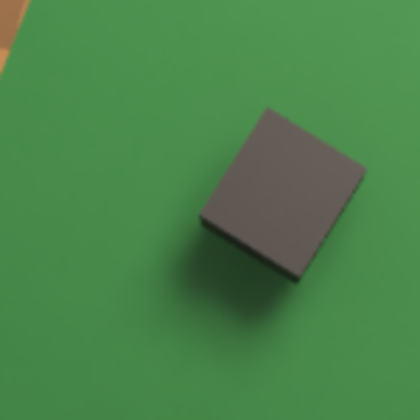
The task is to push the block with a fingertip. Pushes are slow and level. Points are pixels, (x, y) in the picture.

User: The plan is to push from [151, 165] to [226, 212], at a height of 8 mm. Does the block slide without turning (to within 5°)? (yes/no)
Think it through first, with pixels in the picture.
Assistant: In the picture, it goes mostly right.
The center of mass is at [282, 197].
The push's line passes below the center of mass.
Pushing right, below the center of mass, turns it counterclockwise.
Answer: no
